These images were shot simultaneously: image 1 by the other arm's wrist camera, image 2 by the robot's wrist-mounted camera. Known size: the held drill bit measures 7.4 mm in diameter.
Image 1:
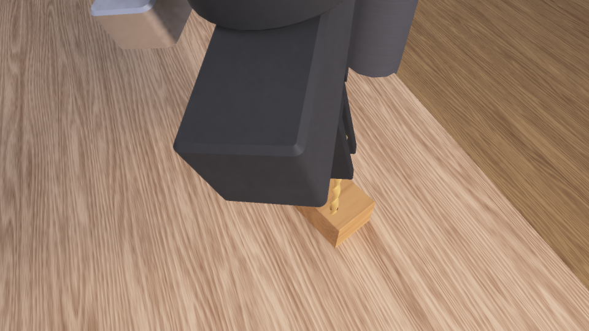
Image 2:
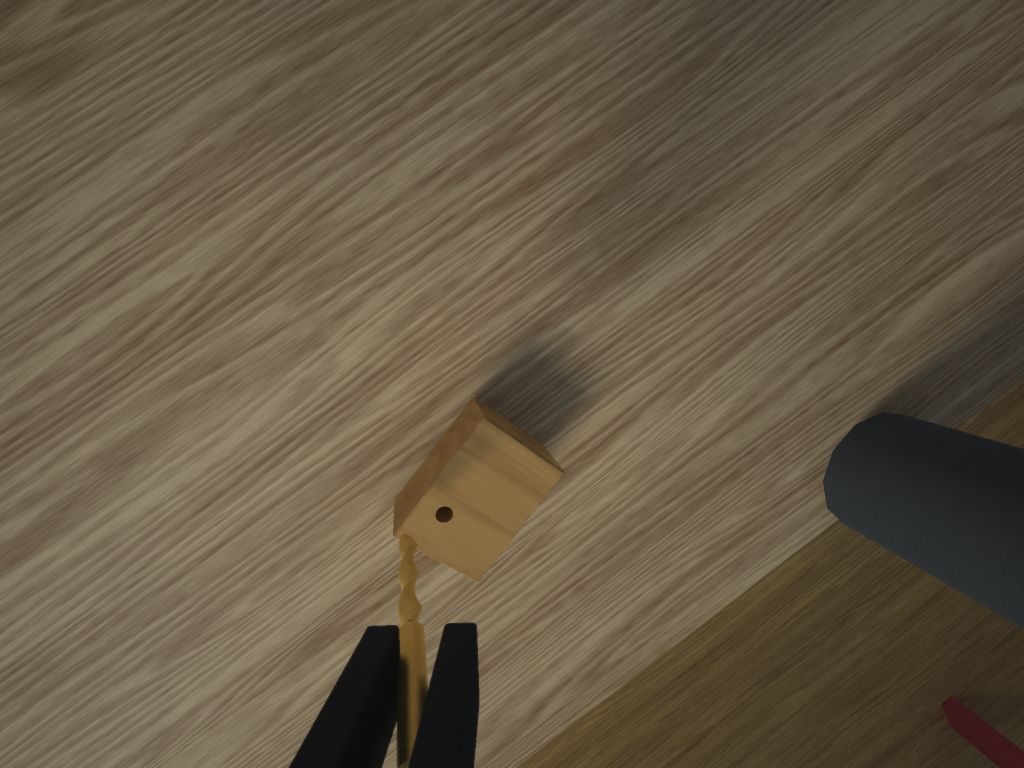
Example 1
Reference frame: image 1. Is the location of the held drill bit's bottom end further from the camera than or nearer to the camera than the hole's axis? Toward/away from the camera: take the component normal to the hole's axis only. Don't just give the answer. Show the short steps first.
Image 1: leading end at (333, 212), hole at (333, 207)
Image 2: leading end at (408, 539), hole at (444, 514)
Let g be the gap along the axis, d the offset away from image 1's camera, and s the offset to the right in image 1
s ≈ 0.4 mm
In image 1 it looks -4.0 mm out along the axis: 0.54 g + 0.84 d = -4.0
In image 2 it looks -15.3 mm across the axis (right is positive): 0.99 d - 0.15 s = -15.3
Solving: g = 16.5 mm, d = -15.4 mm
=> Nearer

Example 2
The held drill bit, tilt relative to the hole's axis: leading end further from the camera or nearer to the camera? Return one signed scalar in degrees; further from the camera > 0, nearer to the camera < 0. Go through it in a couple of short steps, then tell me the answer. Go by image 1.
Leading end at (333, 212)
30 mm back along its center line: (335, 192)
If it were straight, that would be at (337, 192)
The difference has a component of 0.2 px further from the camera
At about 1.06 px/mm, that's 0.2 / 1.06 = 0.2 mm
Its back end leans asin(0.2 / 30) = 0° that way
=> 0

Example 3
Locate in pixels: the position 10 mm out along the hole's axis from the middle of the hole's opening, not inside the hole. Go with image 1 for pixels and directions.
(334, 201)

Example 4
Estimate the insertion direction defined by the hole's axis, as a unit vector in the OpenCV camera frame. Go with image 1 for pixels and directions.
[-0.03, 0.62, 0.79]

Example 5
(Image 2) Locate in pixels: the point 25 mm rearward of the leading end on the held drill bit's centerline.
(409, 577)

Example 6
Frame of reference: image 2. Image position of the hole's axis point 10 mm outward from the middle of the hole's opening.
(446, 526)

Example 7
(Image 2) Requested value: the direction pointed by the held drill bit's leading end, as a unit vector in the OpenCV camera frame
[-0.22, -0.18, 0.96]

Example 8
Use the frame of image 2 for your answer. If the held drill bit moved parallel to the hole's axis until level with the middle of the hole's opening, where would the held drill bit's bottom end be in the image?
(408, 518)

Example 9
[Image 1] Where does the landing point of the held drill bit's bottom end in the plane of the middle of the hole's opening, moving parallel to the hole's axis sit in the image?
(331, 222)
